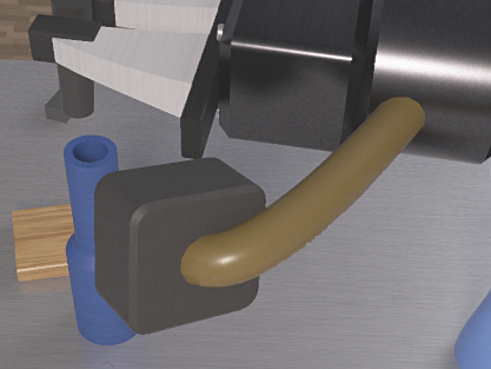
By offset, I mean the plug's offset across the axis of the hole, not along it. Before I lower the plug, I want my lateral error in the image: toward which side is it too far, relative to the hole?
The left.

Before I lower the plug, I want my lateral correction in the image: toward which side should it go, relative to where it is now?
The right.

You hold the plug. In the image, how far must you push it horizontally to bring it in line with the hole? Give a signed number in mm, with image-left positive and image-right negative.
-2.4 mm

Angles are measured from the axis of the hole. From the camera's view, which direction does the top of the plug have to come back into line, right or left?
Left

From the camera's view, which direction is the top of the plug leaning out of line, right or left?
Right

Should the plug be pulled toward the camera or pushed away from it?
pushed

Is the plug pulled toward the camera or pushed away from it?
pulled
